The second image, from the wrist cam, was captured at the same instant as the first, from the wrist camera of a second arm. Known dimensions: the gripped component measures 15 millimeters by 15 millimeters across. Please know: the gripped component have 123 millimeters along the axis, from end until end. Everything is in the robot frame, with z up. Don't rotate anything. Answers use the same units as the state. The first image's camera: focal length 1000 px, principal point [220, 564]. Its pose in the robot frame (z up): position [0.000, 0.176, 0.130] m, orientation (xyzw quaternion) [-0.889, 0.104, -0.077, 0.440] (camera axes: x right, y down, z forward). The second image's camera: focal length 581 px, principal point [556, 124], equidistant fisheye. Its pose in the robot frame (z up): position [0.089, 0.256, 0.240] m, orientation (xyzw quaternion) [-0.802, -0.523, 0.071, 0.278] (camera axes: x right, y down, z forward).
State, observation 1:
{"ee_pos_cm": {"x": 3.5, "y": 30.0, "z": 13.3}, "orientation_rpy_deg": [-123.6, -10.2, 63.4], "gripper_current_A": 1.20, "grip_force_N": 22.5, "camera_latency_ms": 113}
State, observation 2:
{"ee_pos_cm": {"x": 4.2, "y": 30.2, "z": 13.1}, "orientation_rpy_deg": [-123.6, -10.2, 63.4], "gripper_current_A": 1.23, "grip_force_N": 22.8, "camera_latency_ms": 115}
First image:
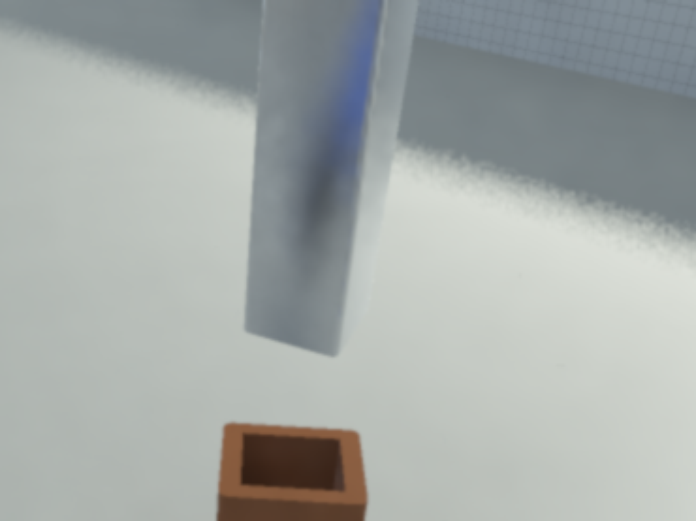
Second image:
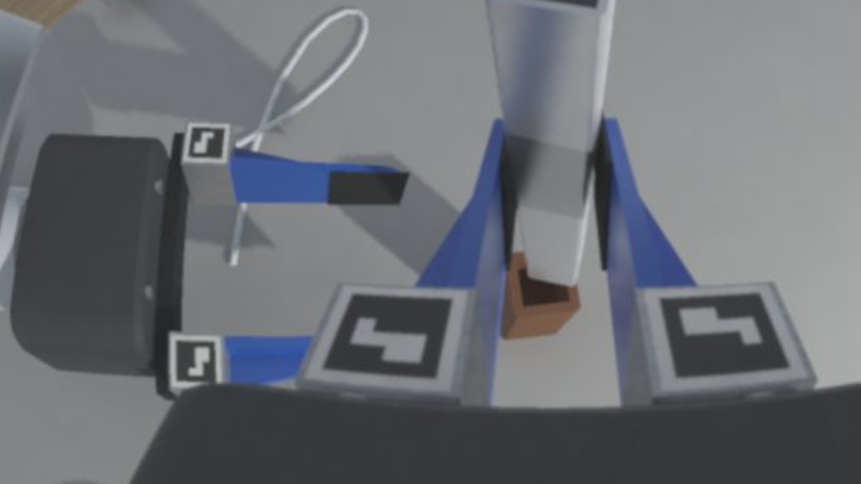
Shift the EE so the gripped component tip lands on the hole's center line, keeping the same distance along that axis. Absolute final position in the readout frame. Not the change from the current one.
{"x": 4.2, "y": 30.2, "z": 13.1}
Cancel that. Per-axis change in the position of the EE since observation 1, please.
{"x": 0.7, "y": 0.2, "z": -0.2}
